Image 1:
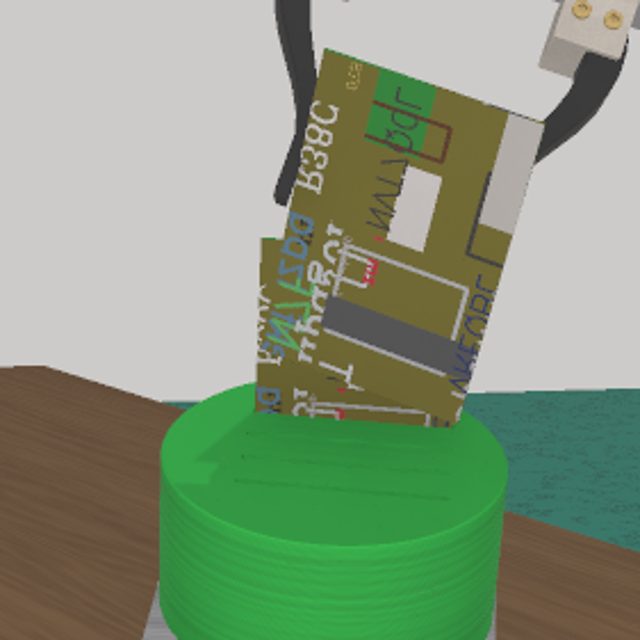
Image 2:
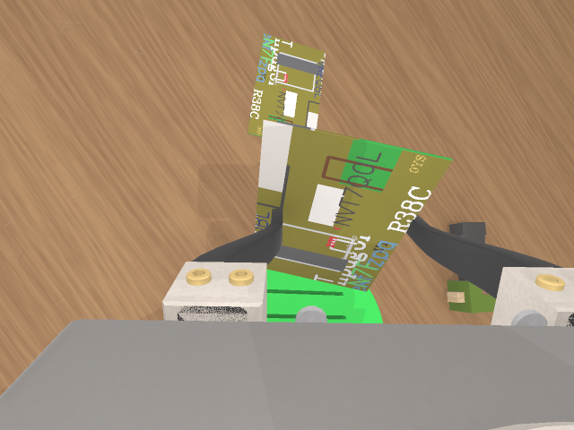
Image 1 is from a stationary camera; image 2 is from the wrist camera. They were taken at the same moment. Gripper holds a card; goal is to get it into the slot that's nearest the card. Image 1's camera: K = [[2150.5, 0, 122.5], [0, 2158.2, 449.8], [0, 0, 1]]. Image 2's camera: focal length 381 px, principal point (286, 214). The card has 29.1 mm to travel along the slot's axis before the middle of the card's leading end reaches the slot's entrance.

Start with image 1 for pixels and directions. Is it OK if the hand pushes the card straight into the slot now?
No. Swing the card's back end 9° left and 8° away from the camera, pivoting on its tip. Twist it 15° counterclockwise, as seen from its back end. Shift the card 2.3 mm left and 2.3 mm towards the camera. Then guide it straight in.
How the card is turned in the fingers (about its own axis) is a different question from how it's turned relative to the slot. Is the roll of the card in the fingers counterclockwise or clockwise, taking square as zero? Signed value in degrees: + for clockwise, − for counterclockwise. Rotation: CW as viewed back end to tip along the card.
11
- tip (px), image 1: (357, 385)
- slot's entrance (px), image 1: (341, 489)
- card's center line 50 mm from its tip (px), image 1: (399, 218)
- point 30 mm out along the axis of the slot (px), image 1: (348, 386)
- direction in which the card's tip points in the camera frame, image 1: [-0.13, 0.78, 0.62]
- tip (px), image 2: (309, 278)
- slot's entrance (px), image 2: (295, 292)
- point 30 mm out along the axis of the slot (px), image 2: (314, 272)
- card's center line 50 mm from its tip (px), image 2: (331, 214)
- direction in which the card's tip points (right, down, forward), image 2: [-0.11, 0.59, 0.80]
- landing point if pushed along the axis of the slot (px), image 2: (291, 296)
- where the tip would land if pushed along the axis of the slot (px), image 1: (351, 485)
